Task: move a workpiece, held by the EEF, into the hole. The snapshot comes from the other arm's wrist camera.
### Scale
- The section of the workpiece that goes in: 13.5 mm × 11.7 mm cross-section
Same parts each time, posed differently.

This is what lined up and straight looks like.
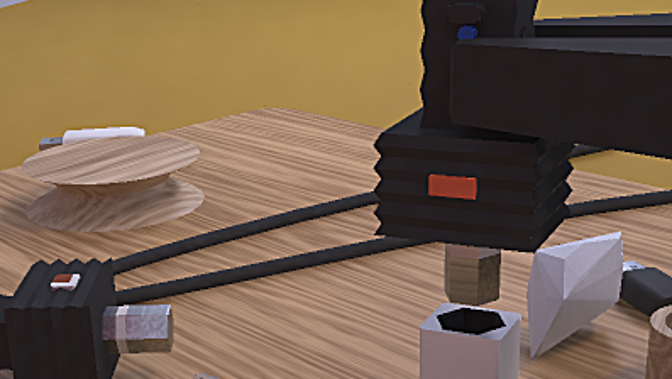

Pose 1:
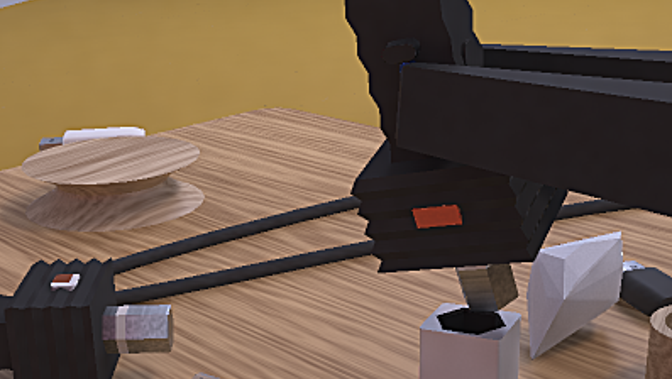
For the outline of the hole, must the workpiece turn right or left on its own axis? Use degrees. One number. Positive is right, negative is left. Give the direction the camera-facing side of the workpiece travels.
0
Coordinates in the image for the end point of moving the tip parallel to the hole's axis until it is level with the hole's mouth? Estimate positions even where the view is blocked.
[491, 320]
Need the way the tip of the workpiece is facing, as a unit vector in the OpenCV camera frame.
[0.36, 0.82, 0.45]
